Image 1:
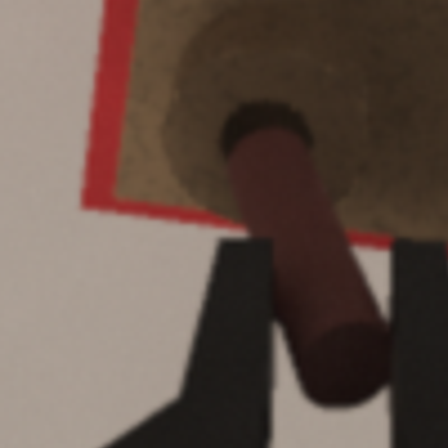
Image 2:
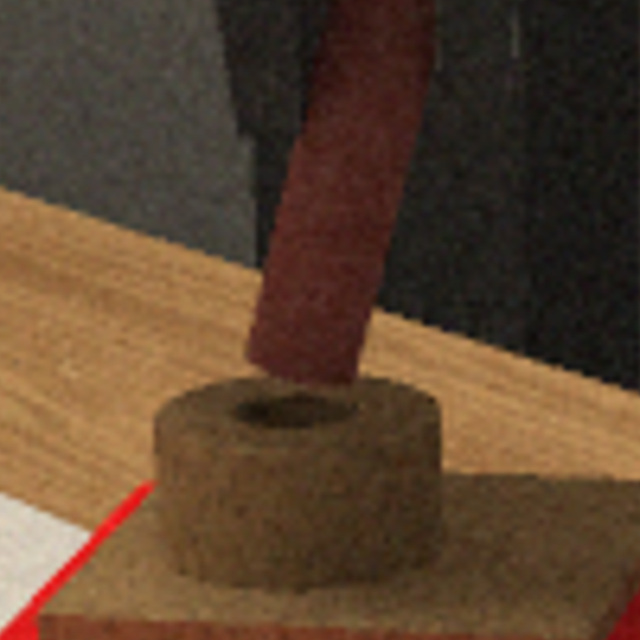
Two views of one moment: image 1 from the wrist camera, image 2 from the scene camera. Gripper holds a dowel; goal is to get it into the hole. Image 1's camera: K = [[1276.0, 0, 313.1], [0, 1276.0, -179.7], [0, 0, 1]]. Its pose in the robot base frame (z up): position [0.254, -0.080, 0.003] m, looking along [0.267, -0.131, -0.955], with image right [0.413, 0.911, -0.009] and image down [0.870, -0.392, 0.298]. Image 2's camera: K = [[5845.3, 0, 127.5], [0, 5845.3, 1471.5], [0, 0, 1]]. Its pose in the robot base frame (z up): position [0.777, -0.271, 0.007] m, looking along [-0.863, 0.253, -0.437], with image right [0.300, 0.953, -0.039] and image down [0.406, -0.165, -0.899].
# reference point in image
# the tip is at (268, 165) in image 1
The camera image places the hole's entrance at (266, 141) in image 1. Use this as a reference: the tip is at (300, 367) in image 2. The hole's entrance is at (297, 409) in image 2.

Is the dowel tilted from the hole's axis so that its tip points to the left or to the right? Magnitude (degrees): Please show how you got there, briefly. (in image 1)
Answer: Tip at (268, 165)
30 mm back along its center line: (339, 342)
If it were straight, that would be at (253, 348)
The difference has a component of 84.9 px to the right
At about 10.94 px/mm, that's 84.9 / 10.94 = 7.8 mm
Its back end leans asin(7.8 / 30) = 15° that way, so its tip points to the left
=> Left, 15 degrees

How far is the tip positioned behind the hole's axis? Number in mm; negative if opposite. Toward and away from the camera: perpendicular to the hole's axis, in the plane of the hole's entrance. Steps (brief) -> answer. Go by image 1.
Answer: Image 1: tip at (268, 165), hole at (266, 141)
Image 2: tip at (300, 367), hole at (297, 409)
Let g be the gap along the axis, d the offset away from image 1's camera, and s the offset to the right in image 1
s ≈ 0.5 mm
In image 1 it looks 2.6 mm out along the axis: 0.52 g + 0.85 d = 2.6
In image 2 it looks 3.5 mm out along the axis: 0.96 g - 0.27 d - 0.05 s = 3.5
Solving: g = 3.9 mm, d = 0.7 mm
=> 0.7
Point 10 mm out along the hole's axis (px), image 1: (261, 190)
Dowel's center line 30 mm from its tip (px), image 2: (386, 15)
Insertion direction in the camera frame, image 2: [0.04, 0.90, 0.44]
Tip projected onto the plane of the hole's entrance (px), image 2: (301, 412)
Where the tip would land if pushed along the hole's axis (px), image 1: (269, 146)
